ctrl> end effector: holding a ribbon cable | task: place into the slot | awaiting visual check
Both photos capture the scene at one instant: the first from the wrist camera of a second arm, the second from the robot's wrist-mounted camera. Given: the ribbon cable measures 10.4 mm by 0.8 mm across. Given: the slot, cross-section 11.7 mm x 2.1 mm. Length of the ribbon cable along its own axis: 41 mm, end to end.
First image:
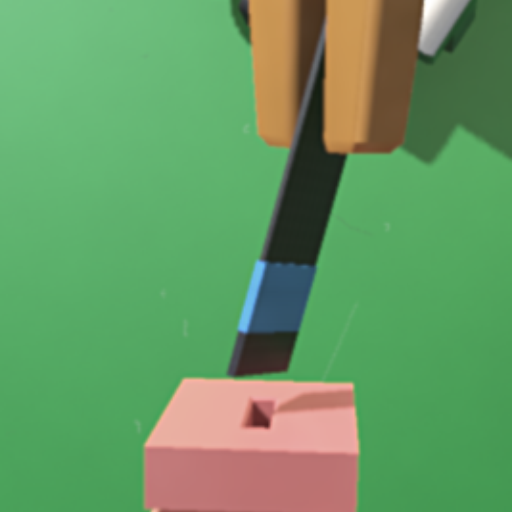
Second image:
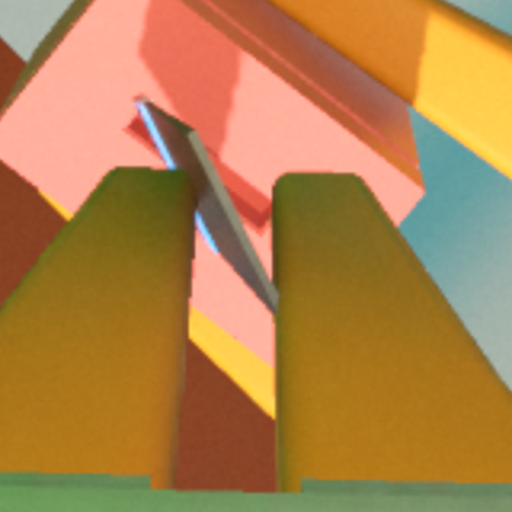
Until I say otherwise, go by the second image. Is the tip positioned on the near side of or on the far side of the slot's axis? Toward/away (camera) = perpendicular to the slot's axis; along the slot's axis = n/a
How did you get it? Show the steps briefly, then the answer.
The second image: tip at [171, 164], slot at [203, 167]
The first image: tip at [258, 373], slot at [260, 411]
Let g be the gap along the axis, d the offset away from the second image's camera, and s the offset to the right in the second image
s ≈ -2.2 mm
In the second image it looks 0.1 mm out along the axis: 0.28 g + 0.96 d + 0.03 s = 0.1
In the first image it looks 3.3 mm out along the axis: 0.97 g - 0.09 d - 0.2 s = 3.3
Solving: g = 2.9 mm, d = -0.7 mm
Final answer: Near side
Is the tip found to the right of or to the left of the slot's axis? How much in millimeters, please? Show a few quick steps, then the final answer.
Tip at [171, 164], slot at [203, 167]
Gap along the axis ≈ 2.9 mm
Pushed straight in, it lands at [173, 152]
Its miss has a component of 31.9 px left
Scale that way ≈ 14.55 px/mm
Offset = 31.9 / 14.55 = 2.2 mm
Final answer: Left, 2.2 mm
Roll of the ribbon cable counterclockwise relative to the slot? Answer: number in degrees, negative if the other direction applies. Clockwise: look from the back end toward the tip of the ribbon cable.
-25
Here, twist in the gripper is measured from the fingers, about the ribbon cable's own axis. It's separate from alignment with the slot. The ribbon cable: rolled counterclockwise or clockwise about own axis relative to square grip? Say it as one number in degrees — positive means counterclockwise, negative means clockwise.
+29
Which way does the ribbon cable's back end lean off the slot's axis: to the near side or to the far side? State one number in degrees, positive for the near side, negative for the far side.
+13
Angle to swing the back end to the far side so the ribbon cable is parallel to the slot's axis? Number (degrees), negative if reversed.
+13
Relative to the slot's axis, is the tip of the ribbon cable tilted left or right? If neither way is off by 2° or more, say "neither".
Left
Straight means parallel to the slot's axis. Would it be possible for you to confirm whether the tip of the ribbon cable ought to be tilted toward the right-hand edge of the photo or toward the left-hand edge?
It ought to be tilted toward the right-hand edge.
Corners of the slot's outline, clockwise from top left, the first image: [252, 396], [276, 397], [269, 428], [244, 427]
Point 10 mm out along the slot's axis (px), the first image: [263, 297]
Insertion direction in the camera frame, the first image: [-0.03, 0.98, 0.20]
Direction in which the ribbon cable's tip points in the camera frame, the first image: [-0.27, 0.94, 0.19]
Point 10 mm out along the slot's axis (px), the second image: [196, 211]
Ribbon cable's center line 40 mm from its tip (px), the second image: [237, 227]
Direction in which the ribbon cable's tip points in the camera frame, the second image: [-0.14, 0.10, 0.99]
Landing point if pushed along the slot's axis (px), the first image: [257, 405]
